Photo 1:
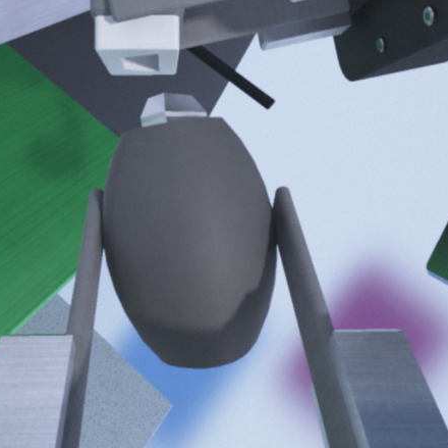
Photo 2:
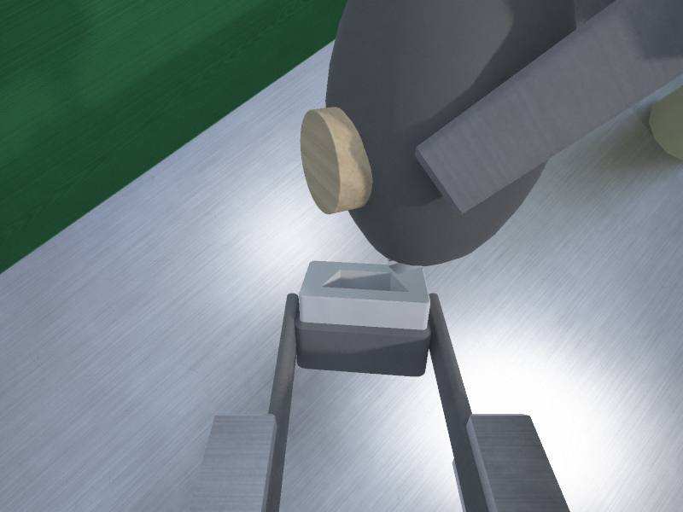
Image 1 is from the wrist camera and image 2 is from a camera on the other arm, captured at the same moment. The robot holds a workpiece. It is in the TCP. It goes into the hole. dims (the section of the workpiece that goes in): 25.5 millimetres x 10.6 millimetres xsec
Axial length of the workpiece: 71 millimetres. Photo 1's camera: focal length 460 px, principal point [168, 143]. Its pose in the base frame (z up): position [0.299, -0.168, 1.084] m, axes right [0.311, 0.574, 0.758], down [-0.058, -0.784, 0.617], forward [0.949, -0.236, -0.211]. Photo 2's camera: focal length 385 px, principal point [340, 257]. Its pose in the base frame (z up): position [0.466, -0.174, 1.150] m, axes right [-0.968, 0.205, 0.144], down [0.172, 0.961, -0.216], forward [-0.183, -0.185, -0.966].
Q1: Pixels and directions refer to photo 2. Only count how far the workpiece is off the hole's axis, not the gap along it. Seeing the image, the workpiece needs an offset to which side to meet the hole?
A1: The left
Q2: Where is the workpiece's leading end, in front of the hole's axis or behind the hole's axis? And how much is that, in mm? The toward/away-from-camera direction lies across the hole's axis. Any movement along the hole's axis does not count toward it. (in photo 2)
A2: In front, 8 mm
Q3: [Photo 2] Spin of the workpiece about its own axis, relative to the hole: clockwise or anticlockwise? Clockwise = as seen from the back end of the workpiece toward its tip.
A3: Anticlockwise
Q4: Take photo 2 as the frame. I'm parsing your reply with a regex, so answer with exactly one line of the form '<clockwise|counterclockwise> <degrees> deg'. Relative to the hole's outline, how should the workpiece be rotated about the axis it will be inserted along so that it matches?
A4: clockwise 30.2 deg
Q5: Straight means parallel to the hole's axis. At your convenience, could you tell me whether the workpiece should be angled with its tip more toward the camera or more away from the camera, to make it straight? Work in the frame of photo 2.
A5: Toward
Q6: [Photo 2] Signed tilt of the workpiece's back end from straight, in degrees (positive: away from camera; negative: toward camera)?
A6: -8.9°
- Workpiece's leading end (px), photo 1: [168, 96]
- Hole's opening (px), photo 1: [140, 63]
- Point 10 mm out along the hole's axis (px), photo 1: [140, 94]
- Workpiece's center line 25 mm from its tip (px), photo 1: [182, 182]
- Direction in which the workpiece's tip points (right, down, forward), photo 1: [-0.16, -0.99, 0.03]
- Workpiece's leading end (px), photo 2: [416, 259]
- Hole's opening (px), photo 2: [364, 279]
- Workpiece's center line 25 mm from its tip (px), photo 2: [428, 177]
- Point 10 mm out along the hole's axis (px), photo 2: [366, 251]
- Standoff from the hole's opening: 13 mm
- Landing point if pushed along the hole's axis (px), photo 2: [412, 297]
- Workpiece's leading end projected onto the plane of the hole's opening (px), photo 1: [167, 53]
